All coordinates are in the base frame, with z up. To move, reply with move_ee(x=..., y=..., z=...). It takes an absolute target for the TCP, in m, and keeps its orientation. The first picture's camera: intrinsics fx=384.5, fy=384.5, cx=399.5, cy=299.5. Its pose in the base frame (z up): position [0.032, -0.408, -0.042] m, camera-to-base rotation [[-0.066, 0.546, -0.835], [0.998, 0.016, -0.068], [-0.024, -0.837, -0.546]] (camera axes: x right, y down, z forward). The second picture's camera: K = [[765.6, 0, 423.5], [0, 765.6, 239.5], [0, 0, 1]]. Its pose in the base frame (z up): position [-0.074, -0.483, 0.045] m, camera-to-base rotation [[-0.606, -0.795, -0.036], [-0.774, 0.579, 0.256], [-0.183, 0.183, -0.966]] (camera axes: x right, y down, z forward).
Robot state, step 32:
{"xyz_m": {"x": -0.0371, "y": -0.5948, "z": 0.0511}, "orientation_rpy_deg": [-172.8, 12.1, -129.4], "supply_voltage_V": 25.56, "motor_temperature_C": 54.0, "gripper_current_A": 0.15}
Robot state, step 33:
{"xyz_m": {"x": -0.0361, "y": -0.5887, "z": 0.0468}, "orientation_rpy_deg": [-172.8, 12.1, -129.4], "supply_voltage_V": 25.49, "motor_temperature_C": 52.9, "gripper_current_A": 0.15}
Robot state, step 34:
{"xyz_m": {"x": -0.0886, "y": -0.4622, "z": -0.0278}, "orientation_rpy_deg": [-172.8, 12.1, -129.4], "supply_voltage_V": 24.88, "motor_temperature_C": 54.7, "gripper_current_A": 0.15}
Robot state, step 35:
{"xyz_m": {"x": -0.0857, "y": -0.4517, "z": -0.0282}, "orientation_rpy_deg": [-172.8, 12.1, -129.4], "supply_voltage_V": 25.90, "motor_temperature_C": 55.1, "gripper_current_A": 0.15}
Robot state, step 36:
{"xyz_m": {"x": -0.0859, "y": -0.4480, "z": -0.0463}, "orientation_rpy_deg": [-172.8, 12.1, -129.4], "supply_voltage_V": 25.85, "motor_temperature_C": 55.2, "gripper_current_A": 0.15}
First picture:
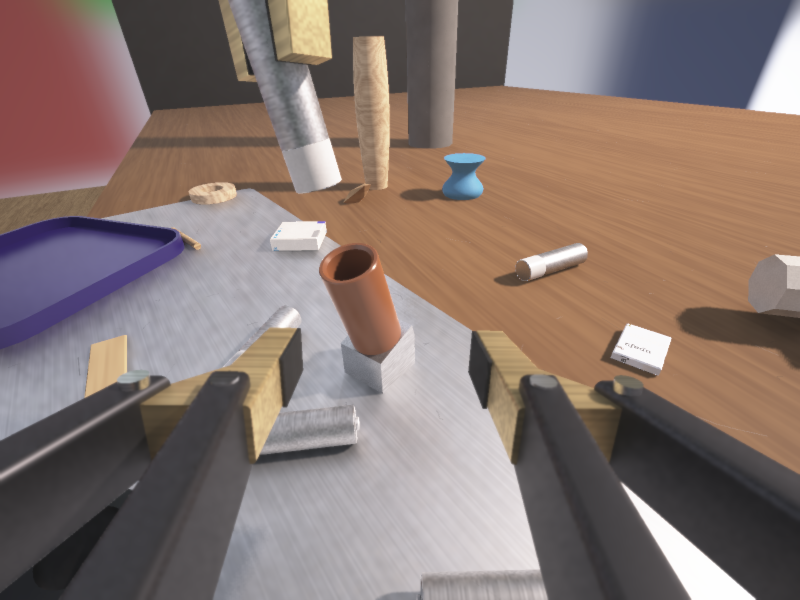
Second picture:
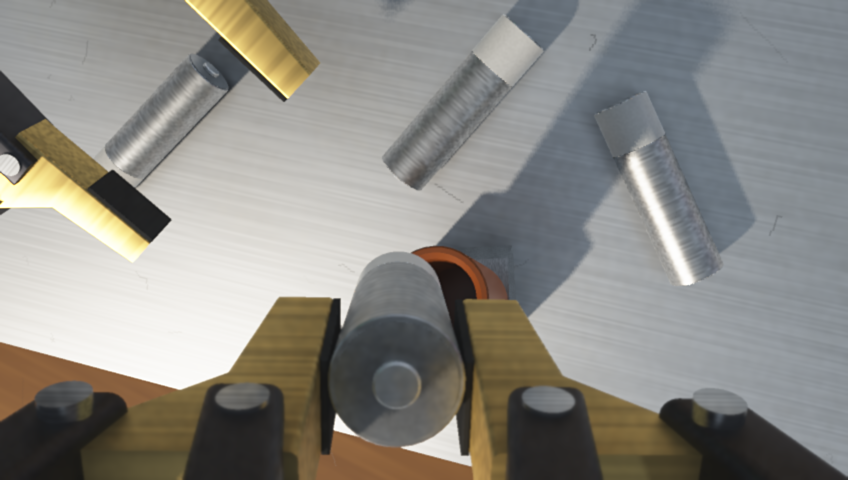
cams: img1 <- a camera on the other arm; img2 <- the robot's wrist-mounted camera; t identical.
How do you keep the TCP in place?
move_ee(x=-0.0859, y=-0.4480, z=-0.0463)
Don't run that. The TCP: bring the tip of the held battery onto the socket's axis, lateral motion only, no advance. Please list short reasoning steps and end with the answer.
Now at {"x": -0.0859, "y": -0.4480, "z": -0.0463}
Move by {"x": -0.0004, "y": -0.0003, "z": 0.0000}
x: -0.0859 - 0.0004 = -0.0863
y: -0.4480 - 0.0003 = -0.4483
z: -0.0463 + 0.0000 = -0.0463
So: move_ee(x=-0.0863, y=-0.4483, z=-0.0463)
